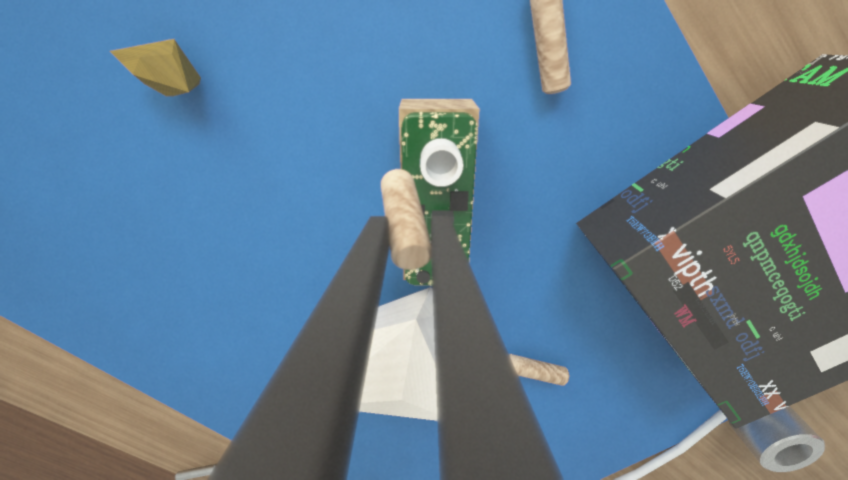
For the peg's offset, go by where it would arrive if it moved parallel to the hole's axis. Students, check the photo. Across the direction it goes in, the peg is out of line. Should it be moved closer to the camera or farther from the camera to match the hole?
Closer
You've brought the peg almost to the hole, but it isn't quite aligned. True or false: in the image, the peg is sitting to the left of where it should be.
True
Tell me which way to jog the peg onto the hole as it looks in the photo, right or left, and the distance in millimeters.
Right, 16 millimeters
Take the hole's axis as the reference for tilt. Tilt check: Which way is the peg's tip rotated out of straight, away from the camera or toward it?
The tip is rotated 11° toward the camera.
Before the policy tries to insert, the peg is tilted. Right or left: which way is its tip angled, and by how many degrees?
Left, 9 degrees
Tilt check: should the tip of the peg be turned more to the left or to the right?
right
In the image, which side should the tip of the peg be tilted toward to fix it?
Right
